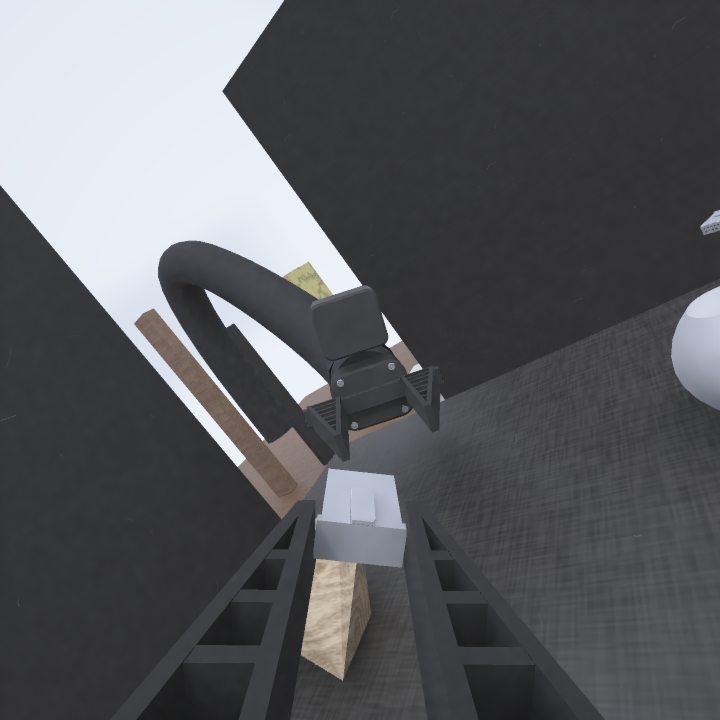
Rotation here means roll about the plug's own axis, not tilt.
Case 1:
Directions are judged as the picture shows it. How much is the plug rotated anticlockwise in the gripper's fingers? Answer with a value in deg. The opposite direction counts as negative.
-7
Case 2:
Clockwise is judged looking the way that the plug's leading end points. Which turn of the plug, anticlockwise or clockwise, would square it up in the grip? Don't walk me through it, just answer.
Anticlockwise
